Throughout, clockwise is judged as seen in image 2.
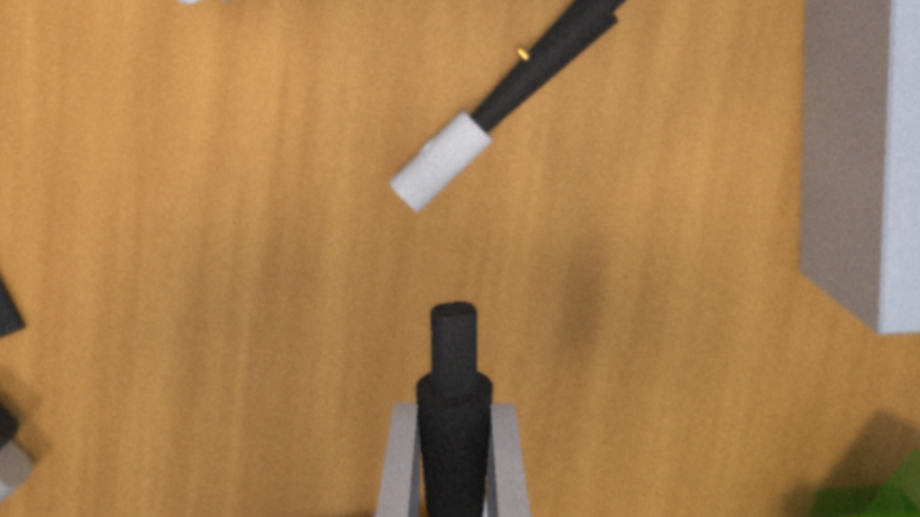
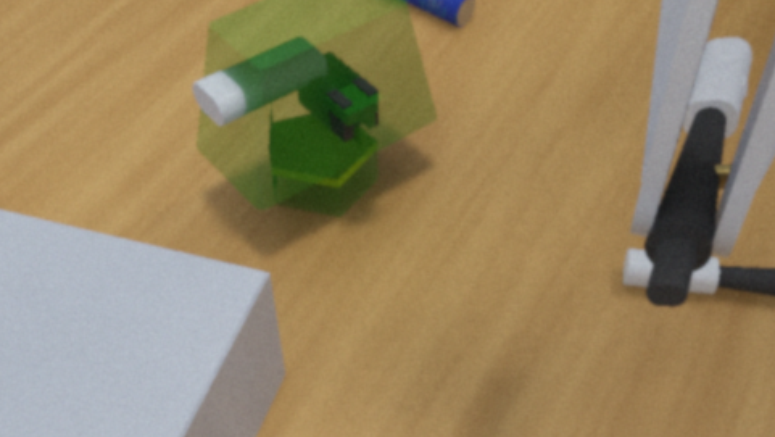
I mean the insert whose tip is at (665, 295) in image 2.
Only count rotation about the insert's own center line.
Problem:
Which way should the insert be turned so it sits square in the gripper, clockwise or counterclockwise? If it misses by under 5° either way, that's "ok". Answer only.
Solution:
clockwise
